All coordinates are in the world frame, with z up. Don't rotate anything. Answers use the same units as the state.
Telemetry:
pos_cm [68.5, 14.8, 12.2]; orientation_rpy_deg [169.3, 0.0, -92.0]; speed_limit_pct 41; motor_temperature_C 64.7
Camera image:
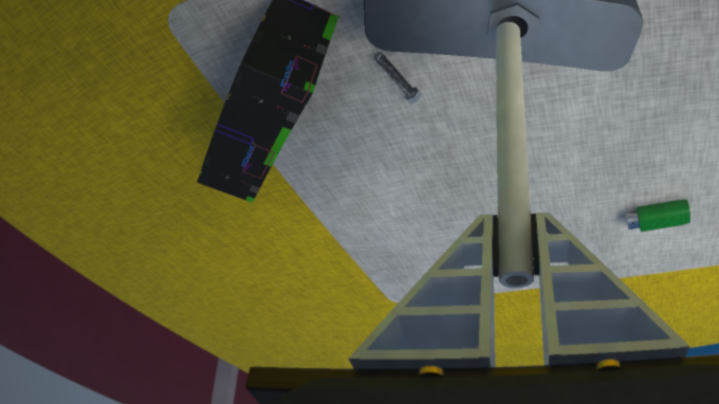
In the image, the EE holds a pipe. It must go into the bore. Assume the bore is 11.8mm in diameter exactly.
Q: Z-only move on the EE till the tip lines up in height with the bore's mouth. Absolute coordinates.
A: [68.5, 14.8, 12.0]
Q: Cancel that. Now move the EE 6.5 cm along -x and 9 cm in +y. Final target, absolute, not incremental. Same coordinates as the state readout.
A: [62.0, 23.8, 12.2]
